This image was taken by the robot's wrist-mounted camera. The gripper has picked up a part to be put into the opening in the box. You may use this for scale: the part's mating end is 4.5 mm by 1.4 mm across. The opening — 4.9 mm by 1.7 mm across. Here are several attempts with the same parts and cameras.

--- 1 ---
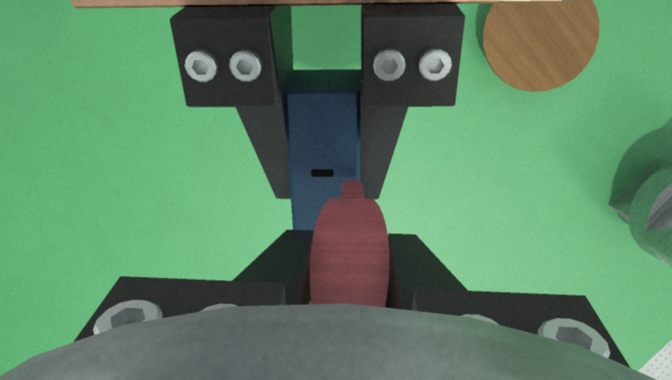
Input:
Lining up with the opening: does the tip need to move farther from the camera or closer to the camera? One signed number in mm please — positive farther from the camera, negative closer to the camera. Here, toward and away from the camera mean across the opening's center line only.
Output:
0
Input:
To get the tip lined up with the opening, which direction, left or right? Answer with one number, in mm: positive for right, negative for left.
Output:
-7
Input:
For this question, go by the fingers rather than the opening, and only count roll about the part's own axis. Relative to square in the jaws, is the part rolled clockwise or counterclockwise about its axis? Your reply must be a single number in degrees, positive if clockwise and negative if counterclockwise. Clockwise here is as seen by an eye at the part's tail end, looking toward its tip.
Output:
-1
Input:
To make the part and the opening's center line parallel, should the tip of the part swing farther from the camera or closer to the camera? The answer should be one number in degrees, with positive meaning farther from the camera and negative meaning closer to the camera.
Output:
2
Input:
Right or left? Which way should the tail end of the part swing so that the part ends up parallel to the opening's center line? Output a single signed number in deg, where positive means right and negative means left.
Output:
0
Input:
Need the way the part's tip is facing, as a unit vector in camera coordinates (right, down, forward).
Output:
[0.04, -0.49, 0.87]

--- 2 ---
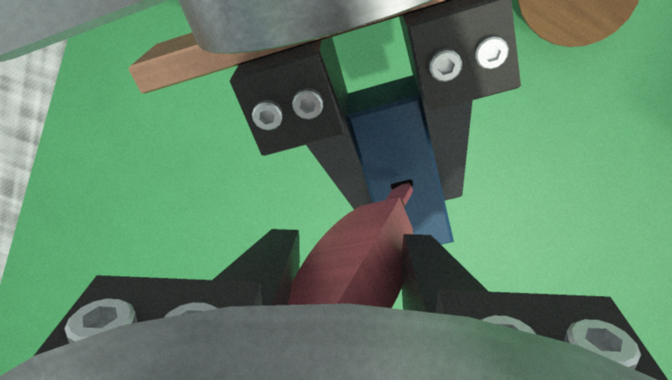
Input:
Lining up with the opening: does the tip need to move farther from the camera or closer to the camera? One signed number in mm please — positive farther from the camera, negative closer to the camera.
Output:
1
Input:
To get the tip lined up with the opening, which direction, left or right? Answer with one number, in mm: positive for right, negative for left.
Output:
-1
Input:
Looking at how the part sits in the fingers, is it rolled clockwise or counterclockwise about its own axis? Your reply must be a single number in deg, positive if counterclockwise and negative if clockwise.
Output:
26
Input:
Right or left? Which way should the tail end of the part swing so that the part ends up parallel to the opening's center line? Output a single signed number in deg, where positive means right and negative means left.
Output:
19
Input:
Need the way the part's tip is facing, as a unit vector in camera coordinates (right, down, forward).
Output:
[0.38, -0.45, 0.81]

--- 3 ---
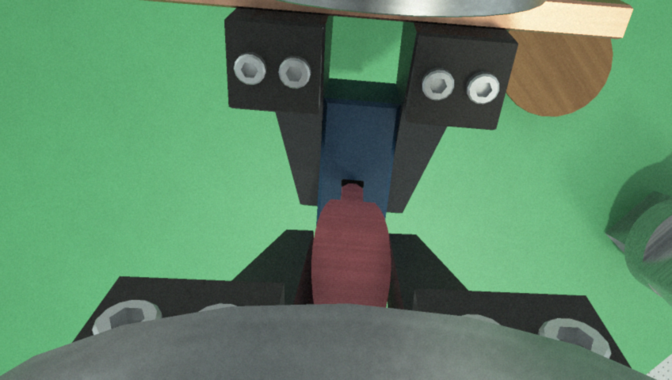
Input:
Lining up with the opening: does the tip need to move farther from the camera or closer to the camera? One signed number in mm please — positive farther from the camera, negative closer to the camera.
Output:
0
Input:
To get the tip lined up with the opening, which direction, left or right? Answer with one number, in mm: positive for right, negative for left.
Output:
0
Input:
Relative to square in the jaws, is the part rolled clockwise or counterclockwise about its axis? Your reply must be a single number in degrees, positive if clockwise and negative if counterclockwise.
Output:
3
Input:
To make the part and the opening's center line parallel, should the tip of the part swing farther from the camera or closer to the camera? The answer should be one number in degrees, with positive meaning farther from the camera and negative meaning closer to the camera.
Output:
0
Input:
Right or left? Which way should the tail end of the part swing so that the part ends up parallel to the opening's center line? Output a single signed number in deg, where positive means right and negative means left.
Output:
0
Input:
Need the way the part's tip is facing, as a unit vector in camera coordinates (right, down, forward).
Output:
[0.05, -0.45, 0.89]

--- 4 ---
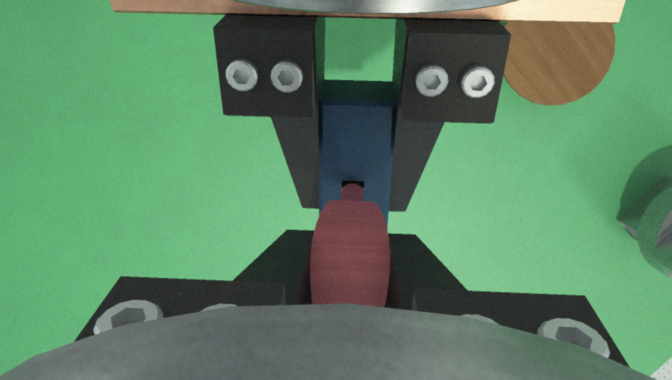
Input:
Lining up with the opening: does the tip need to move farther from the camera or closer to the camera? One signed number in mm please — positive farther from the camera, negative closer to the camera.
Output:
0
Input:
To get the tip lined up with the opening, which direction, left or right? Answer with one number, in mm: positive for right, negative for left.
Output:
0
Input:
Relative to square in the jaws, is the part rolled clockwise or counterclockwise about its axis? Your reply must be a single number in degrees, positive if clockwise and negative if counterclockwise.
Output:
0
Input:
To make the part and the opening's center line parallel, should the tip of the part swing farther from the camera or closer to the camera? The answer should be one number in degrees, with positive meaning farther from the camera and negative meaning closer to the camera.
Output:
0
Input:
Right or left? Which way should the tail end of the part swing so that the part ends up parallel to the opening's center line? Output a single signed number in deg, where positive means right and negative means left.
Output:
0
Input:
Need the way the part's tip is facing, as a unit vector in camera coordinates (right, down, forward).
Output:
[0.05, -0.45, 0.89]

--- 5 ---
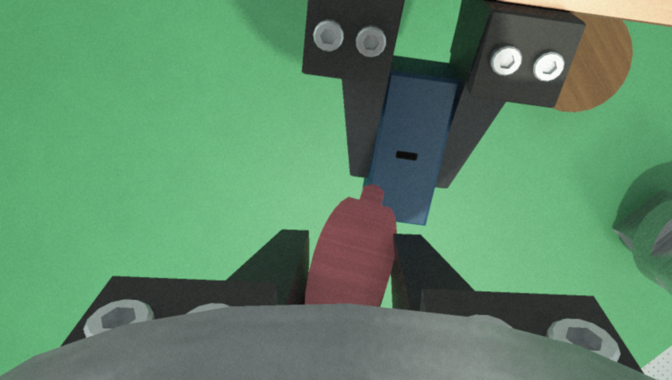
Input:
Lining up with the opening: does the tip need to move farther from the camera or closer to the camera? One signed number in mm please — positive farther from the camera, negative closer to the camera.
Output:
-2
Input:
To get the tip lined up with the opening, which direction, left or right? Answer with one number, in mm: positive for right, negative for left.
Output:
8
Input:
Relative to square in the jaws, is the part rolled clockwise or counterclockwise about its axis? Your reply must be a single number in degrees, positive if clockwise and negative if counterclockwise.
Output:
10
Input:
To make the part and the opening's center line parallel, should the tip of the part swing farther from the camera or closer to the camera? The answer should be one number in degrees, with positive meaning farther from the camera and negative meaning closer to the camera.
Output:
-1
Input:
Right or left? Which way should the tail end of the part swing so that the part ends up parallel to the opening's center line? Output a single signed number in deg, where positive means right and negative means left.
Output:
8
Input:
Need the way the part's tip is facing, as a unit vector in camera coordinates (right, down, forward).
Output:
[0.19, -0.44, 0.88]

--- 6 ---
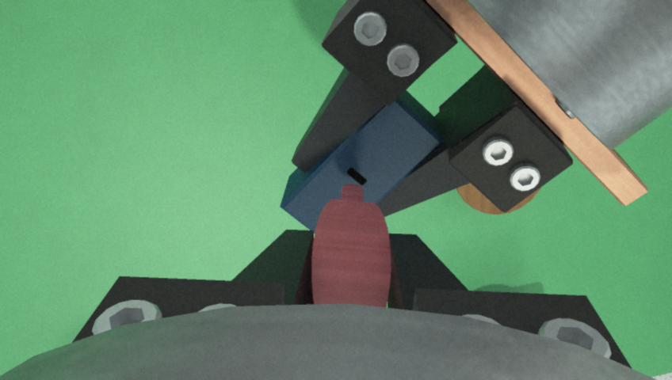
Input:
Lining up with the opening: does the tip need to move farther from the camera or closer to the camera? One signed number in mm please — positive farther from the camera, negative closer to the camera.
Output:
-1
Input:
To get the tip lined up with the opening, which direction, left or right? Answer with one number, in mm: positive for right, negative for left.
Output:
1
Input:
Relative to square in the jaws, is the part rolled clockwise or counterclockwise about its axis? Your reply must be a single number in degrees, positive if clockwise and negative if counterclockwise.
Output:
3
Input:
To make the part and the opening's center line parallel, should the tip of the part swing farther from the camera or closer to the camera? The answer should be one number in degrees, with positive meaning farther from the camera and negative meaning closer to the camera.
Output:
0
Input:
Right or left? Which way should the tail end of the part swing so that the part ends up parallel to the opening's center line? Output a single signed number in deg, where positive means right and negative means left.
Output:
0
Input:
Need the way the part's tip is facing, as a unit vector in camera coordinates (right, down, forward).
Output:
[0.05, -0.45, 0.89]

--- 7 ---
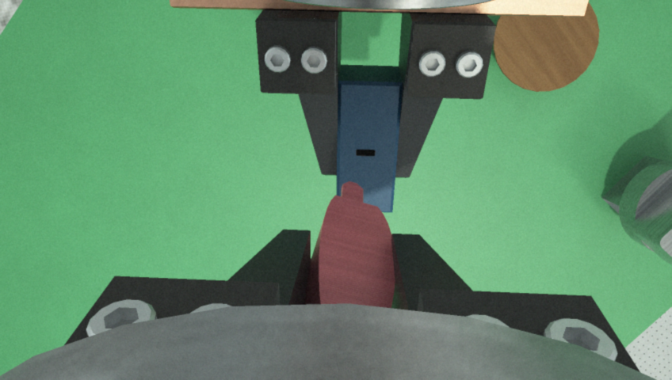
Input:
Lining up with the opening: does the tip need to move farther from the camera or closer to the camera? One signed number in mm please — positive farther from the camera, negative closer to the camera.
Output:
2
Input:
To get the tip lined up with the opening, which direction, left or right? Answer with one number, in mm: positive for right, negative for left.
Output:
3
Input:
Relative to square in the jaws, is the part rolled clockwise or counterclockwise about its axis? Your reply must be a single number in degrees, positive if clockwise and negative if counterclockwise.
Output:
15
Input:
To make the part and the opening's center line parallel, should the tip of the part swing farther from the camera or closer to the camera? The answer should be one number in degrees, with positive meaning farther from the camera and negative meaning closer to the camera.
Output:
0
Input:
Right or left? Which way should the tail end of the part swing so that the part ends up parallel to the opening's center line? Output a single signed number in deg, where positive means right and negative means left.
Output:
0
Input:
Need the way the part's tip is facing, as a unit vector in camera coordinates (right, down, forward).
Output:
[0.05, -0.46, 0.88]

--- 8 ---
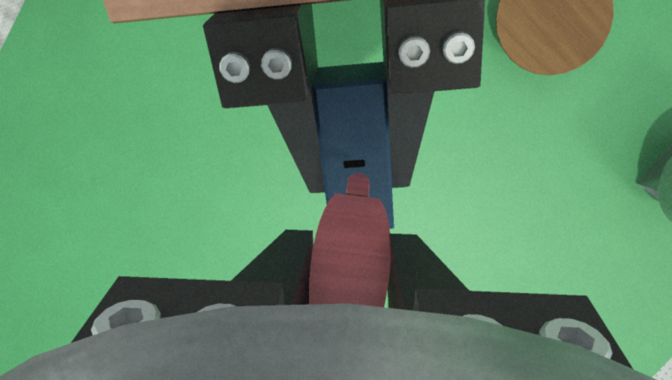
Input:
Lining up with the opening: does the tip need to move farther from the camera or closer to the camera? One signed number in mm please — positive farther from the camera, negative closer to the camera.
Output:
0
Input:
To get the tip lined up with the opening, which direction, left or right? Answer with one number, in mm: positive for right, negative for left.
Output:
-1
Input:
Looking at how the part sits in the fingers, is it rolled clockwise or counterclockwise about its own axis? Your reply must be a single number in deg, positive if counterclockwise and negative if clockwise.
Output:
-4
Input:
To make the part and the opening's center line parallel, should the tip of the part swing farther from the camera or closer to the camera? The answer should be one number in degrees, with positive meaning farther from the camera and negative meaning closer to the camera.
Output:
6
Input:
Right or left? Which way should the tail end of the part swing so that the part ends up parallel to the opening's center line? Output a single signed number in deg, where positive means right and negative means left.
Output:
3
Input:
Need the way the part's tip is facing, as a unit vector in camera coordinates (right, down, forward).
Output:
[0.09, -0.53, 0.84]
